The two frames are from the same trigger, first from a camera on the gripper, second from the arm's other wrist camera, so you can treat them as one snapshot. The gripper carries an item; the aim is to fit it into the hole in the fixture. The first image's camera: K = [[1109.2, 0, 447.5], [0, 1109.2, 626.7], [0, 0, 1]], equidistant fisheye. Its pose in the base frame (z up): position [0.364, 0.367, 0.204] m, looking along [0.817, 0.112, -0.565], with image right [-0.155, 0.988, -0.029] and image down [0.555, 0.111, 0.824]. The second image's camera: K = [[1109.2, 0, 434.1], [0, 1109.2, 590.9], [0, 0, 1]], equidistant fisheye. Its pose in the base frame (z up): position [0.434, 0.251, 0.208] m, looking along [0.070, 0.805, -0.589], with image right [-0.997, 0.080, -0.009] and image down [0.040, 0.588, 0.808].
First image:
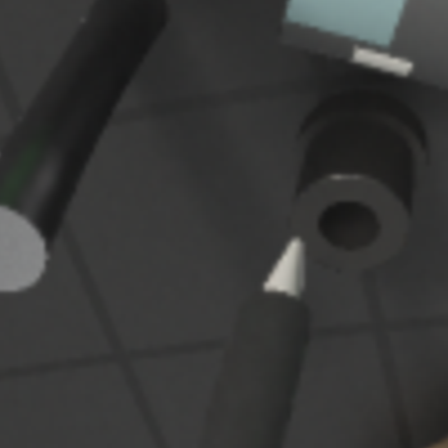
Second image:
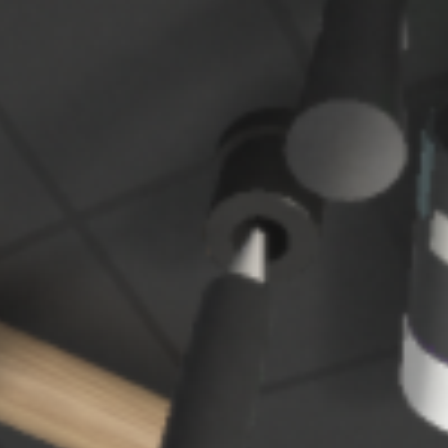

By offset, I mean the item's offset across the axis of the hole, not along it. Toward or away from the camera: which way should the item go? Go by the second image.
Away from the camera

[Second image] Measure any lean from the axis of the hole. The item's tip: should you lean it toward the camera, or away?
toward

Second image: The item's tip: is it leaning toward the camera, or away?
away

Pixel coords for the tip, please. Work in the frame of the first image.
(296, 242)

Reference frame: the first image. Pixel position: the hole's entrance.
(349, 225)

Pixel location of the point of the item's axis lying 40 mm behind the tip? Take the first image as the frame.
(248, 414)

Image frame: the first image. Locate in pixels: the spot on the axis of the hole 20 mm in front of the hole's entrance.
(337, 298)

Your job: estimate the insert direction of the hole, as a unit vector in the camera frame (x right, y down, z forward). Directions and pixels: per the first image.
[0.03, -0.82, 0.57]

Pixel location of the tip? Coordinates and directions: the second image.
(256, 233)

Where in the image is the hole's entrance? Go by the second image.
(260, 240)

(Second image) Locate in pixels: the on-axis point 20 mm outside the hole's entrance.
(245, 311)

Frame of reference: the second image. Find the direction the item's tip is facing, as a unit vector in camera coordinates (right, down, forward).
[0.02, -0.78, 0.62]

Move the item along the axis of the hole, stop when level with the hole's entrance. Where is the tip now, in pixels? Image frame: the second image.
(263, 202)

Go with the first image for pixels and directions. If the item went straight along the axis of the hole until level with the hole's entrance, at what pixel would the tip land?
(303, 211)

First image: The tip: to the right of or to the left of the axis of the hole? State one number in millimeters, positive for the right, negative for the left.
-8
